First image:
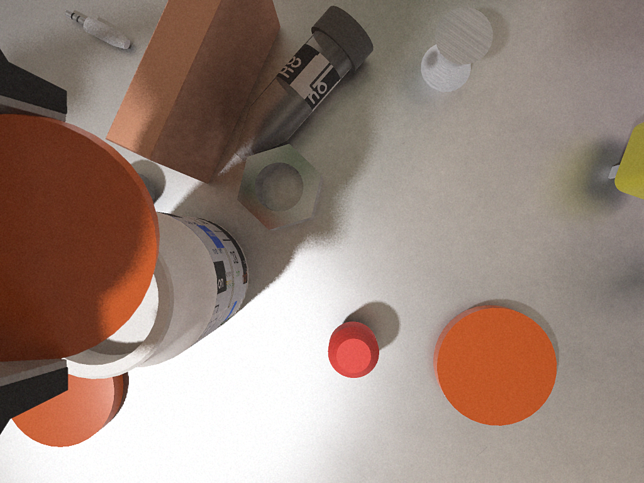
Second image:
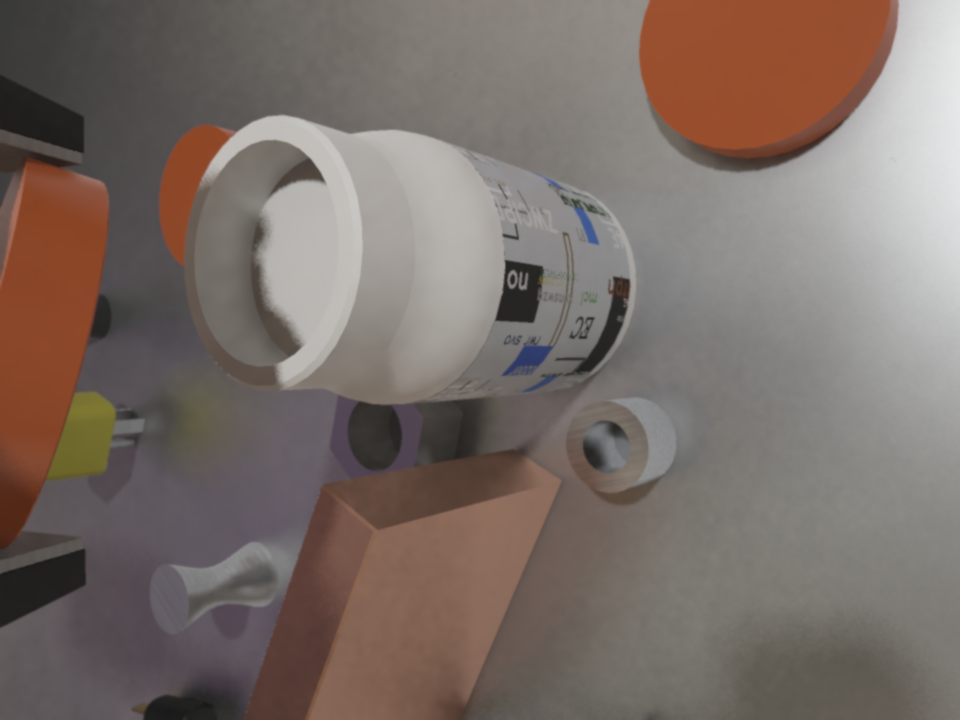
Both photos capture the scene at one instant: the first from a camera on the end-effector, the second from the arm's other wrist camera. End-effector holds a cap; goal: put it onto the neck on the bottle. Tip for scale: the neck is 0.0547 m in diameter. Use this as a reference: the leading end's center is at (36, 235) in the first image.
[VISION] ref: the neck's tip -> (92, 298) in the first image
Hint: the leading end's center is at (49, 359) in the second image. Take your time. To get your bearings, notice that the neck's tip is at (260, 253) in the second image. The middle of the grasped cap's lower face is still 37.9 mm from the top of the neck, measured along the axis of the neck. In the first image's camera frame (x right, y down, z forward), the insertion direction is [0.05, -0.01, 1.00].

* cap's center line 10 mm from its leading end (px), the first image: (23, 245)
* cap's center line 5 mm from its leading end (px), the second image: (14, 352)
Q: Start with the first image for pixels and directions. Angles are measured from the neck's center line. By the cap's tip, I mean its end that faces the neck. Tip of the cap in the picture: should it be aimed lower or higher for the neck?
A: lower
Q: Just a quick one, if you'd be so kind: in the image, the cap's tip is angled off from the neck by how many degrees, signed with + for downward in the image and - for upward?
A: -15°
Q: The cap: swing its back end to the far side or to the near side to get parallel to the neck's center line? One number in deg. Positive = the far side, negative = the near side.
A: 15
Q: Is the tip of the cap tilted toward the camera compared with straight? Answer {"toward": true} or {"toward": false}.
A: {"toward": false}
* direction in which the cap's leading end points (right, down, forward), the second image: [0.78, 0.23, 0.59]
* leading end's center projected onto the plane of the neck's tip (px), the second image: (244, 357)
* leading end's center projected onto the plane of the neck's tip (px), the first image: (107, 236)
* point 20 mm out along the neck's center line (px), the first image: (57, 306)
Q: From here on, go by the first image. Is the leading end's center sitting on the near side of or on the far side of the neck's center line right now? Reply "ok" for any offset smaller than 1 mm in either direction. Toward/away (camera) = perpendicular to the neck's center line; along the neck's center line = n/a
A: near side
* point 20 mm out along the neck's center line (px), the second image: (167, 242)
